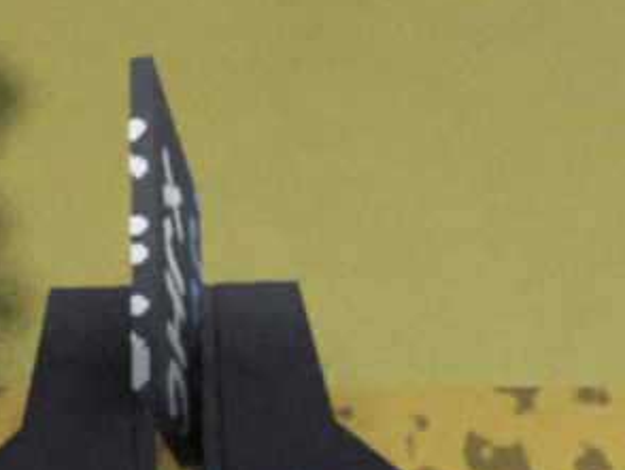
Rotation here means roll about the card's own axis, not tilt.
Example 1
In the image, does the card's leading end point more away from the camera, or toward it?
away

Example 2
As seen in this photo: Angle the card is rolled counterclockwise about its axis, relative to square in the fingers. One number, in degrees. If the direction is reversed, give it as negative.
10
